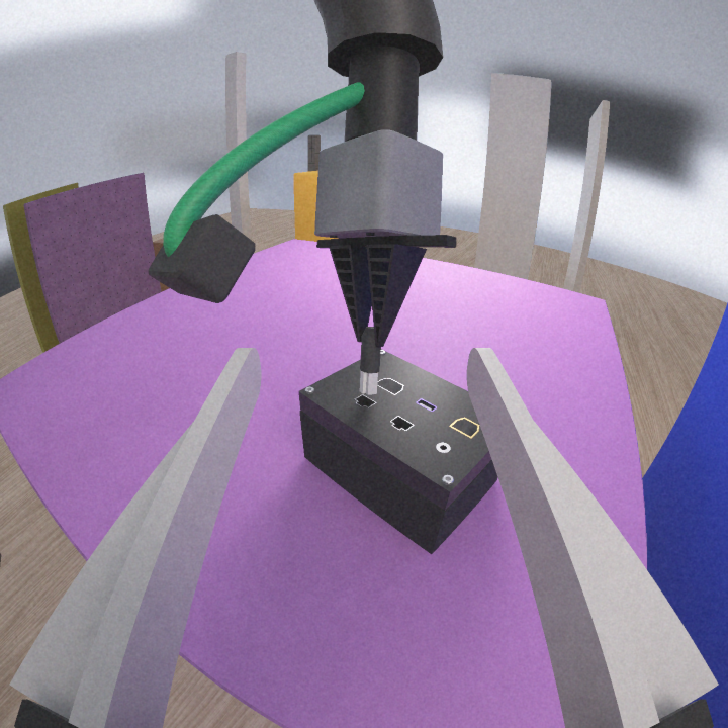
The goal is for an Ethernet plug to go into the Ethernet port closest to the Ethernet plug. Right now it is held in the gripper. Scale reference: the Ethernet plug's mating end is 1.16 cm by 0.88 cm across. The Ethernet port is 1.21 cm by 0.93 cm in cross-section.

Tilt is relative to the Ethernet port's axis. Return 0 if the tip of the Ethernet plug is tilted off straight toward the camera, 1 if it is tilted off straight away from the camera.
0
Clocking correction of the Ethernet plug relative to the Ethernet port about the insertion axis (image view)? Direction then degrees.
CCW 22 deg
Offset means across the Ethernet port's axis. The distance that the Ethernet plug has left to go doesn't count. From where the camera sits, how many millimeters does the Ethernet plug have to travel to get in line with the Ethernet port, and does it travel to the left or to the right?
1.9 mm, to the left
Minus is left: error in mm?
1.9 mm
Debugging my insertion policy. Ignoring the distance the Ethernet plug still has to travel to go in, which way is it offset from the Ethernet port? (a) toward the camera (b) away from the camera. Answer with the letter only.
b
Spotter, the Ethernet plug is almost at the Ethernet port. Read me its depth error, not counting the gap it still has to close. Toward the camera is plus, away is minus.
-3.1 mm
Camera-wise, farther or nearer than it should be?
Farther
